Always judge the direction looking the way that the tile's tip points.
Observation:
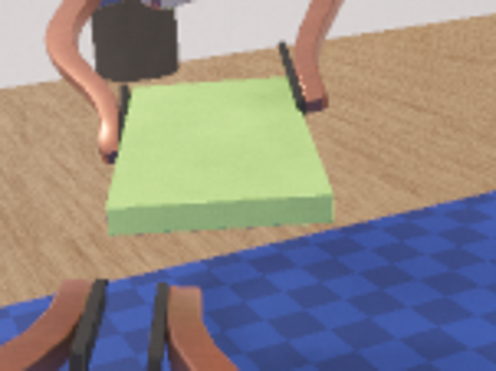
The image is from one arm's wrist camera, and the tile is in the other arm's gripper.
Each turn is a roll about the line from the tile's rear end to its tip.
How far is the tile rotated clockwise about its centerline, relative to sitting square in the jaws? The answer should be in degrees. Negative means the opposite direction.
-11

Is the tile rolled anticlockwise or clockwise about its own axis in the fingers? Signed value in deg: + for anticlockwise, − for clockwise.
11

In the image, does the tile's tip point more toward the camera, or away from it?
toward
